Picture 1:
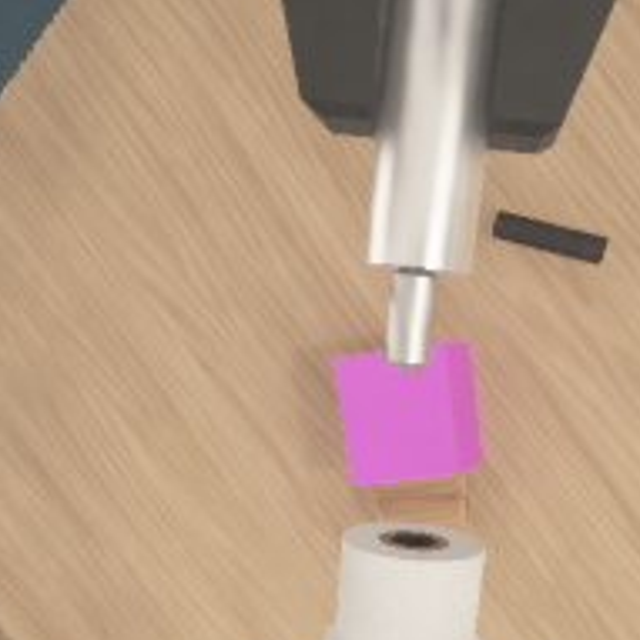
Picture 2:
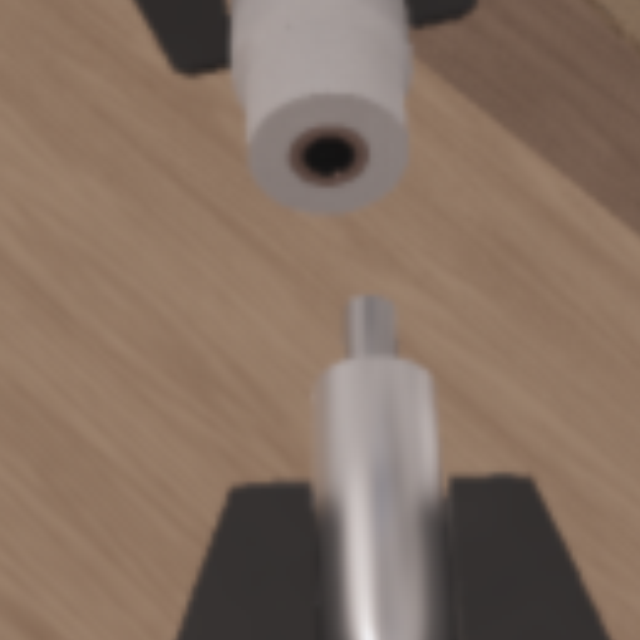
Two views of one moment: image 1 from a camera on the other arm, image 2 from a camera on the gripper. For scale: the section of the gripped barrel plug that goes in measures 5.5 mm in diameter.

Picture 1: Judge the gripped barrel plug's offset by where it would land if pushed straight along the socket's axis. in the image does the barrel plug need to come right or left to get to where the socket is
right
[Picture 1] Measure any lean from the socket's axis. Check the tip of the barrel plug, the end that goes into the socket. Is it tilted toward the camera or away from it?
Toward the camera
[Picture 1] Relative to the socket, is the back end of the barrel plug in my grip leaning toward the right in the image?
Yes
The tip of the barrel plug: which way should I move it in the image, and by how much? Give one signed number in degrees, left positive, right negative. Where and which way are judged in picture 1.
-2°
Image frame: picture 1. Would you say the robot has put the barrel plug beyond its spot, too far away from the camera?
Yes
